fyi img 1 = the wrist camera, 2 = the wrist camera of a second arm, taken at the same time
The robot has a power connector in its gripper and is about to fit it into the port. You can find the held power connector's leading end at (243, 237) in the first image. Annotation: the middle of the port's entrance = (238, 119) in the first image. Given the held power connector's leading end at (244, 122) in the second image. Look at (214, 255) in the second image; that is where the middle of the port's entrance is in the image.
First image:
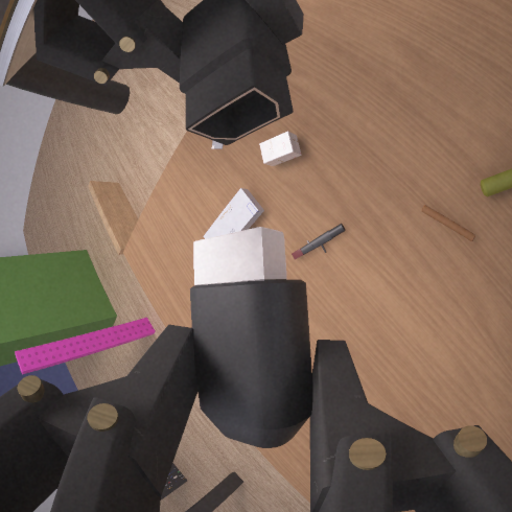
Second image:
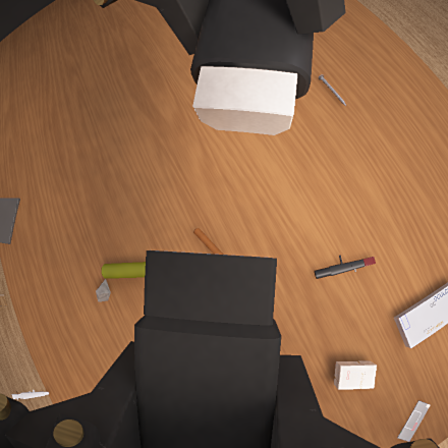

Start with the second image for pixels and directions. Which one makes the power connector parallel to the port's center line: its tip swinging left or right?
Right

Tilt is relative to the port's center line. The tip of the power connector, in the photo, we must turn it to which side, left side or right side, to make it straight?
right

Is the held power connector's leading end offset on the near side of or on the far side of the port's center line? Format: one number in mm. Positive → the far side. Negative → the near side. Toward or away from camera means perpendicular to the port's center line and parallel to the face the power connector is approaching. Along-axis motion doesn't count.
0.8

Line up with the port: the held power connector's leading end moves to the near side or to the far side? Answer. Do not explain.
Near side

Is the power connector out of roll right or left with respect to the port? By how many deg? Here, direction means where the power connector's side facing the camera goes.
1° left

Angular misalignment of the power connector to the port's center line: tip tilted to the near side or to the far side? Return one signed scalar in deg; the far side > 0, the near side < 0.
4

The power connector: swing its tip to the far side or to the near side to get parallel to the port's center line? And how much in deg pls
4° to the near side
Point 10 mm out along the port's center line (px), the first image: (243, 159)
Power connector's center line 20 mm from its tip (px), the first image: (248, 337)
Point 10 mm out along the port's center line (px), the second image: (218, 198)
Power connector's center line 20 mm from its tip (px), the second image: (256, 42)
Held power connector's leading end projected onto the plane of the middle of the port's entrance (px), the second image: (234, 256)
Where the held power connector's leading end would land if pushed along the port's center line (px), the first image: (231, 127)

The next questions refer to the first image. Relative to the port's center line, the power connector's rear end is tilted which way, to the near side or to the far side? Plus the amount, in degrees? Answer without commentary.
1° to the near side
